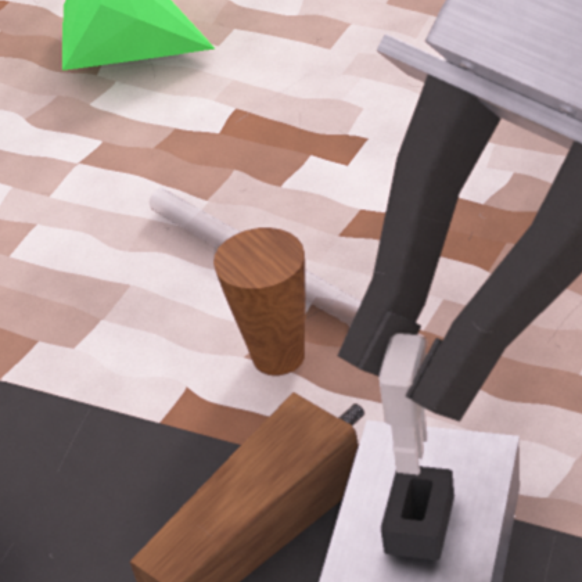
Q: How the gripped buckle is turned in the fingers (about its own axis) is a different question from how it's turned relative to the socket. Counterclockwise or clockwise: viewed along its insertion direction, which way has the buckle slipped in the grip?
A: It has slipped counterclockwise in the grip.
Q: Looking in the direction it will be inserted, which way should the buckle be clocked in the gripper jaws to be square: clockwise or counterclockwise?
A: Clockwise
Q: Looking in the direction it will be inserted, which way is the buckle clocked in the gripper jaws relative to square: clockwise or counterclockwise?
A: Counterclockwise
